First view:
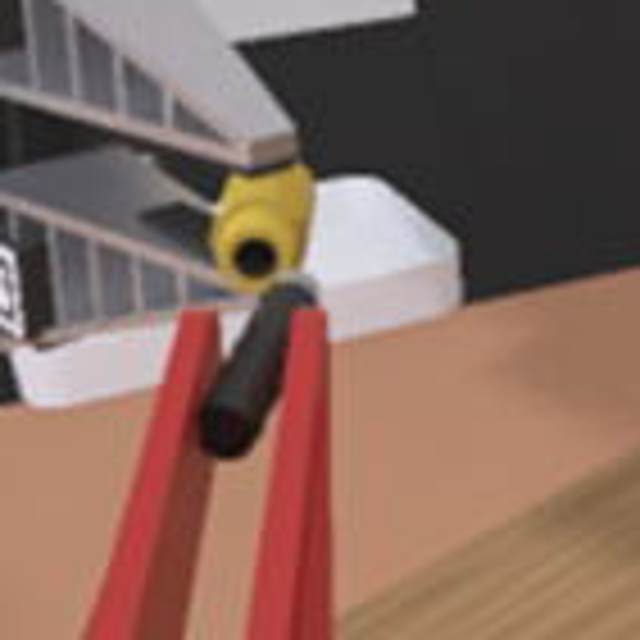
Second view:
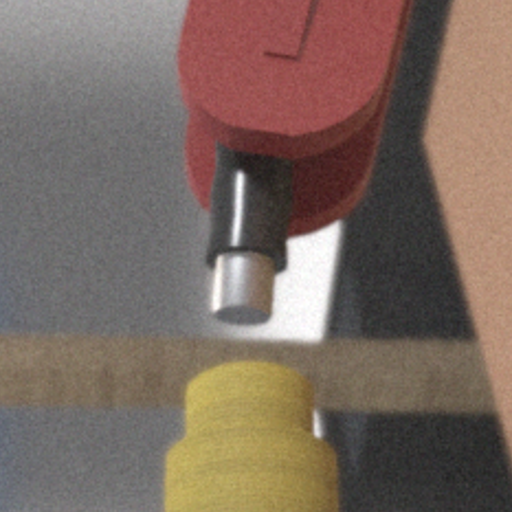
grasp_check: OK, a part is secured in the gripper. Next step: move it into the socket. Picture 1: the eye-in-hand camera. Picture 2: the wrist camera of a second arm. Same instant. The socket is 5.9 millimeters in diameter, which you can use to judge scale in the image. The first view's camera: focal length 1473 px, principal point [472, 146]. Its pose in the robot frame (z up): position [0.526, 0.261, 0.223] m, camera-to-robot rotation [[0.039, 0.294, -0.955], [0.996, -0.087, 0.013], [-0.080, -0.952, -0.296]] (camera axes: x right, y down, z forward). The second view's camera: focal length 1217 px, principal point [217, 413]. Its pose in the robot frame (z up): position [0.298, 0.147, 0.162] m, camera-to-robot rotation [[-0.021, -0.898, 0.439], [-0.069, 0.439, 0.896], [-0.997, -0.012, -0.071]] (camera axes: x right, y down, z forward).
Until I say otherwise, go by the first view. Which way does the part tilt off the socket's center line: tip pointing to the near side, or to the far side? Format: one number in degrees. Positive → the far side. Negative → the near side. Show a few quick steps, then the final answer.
If it were straight, the part would be seen about 24° from end-on
It's seen about 32° from end-on
Its back end leans 32 - 24 = 8° to the far side, so its tip points to the near side
Answer: -8
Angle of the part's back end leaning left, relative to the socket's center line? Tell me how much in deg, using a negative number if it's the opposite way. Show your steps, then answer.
Tip at [300, 288]
30 mm back along its center line: [229, 421]
If it were straight, that would be at [280, 402]
The difference has a component of 46.5 px left
At about 9.38 px/mm, that's 46.5 / 9.38 = 5.0 mm
Its back end leans asin(5.0 / 30) = 10° that way, so its tip points right
Answer: +10
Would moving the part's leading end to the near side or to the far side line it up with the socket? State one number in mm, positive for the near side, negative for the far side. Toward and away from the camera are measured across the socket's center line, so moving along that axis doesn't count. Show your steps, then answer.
The first view: tip at [300, 288], socket at [255, 259]
The second view: tip at [242, 316], socket at [249, 389]
Let g be the gap along the axis, d the offset away from the first view's camera, and s the offset to the right in the first view
s ≈ 6.4 mm
In the first view it looks 2.2 mm out along the axis: 0.4 g + 0.92 d - 0.04 s = 2.2
In the second view it looks 6.5 mm out along the axis: 0.89 g + 0.1 d - 0.45 s = 6.5
Solving: g = 10.8 mm, d = -2.0 mm
Answer: -2.0
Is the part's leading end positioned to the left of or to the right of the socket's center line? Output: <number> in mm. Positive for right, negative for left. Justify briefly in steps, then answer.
Tip at [300, 288], socket at [255, 259]
Gap along the axis ≈ 10.8 mm
Pushed straight in, it lands at [306, 255]
Its miss has a component of 48.5 px right
Scale that way ≈ 7.56 px/mm
Offset = 48.5 / 7.56 = 6.4 mm
Answer: +6.4
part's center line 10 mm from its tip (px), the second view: [250, 213]
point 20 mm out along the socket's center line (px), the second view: [247, 186]
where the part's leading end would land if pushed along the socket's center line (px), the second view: [243, 425]
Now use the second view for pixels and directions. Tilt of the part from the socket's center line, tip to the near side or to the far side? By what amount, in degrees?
11 degrees to the far side
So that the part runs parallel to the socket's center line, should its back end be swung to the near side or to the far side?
far side
